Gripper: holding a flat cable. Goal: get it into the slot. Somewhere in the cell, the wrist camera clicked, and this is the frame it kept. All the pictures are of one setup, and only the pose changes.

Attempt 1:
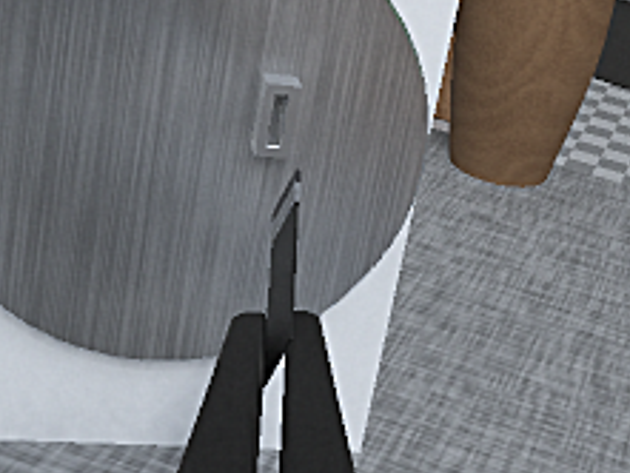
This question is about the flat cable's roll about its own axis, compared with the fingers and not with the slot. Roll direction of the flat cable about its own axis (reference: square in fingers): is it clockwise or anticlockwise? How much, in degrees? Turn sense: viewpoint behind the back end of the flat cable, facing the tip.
Clockwise, 26°
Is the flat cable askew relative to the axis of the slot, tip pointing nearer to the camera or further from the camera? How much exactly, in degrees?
0°
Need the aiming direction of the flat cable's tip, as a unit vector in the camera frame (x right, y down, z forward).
[-0.09, -0.47, 0.88]

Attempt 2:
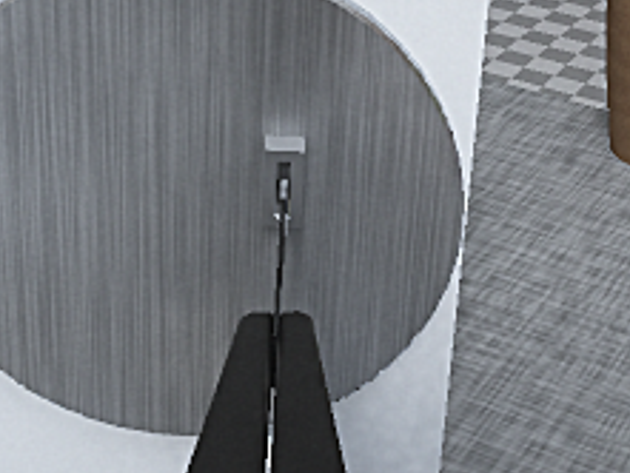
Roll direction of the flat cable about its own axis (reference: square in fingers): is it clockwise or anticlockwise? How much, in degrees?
Clockwise, 3°
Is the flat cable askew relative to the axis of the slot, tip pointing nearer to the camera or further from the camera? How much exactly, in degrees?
0°
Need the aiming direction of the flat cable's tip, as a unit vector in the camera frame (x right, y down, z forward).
[-0.09, -0.47, 0.88]

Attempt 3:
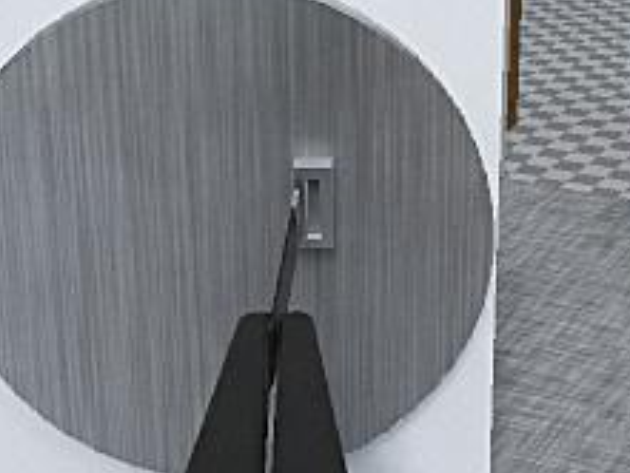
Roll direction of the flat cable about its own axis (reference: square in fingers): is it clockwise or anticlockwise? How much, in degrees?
Anticlockwise, 1°
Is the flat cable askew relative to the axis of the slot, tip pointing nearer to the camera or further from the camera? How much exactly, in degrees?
Nearer, 5°
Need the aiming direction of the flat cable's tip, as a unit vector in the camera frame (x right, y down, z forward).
[-0.03, -0.43, 0.90]

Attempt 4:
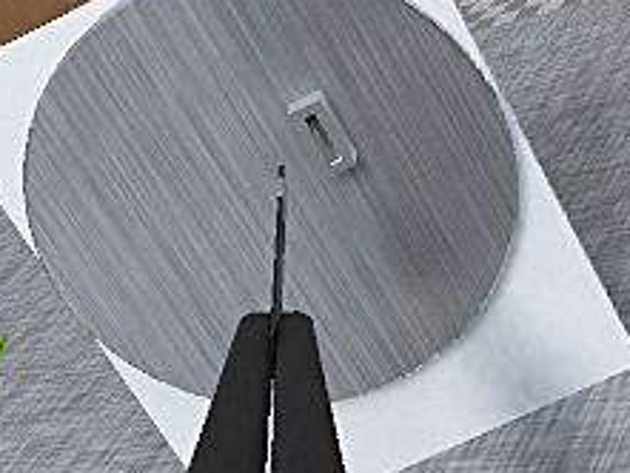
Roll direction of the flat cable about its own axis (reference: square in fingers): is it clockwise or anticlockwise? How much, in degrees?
Anticlockwise, 2°
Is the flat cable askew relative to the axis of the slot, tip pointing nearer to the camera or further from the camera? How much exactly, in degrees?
Nearer, 4°
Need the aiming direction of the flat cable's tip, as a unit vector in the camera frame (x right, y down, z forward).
[-0.09, -0.48, 0.87]
